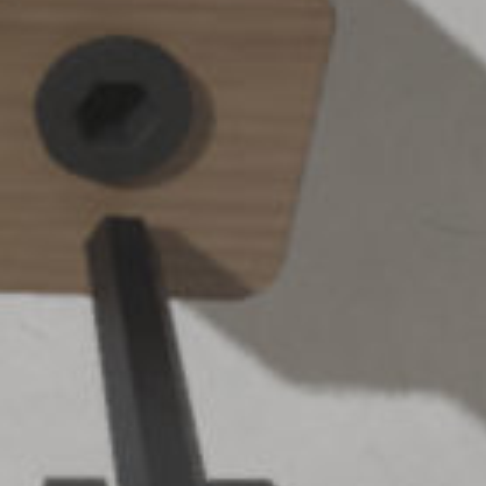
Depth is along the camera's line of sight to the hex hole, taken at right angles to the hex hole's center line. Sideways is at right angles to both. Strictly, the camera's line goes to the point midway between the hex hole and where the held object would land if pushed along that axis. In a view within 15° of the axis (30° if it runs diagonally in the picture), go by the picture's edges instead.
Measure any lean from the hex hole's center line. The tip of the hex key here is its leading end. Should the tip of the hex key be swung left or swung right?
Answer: It should be swung left.
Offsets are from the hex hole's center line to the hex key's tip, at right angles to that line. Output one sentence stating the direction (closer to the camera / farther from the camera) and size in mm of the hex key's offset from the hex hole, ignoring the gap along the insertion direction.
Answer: The hex key is 14.5 mm farther from the camera.
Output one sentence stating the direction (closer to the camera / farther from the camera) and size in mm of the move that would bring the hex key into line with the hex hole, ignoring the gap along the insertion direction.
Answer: Move it 14.5 mm closer to the camera.
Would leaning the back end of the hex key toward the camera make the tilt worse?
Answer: Yes
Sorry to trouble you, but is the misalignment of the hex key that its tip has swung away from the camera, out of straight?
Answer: Yes
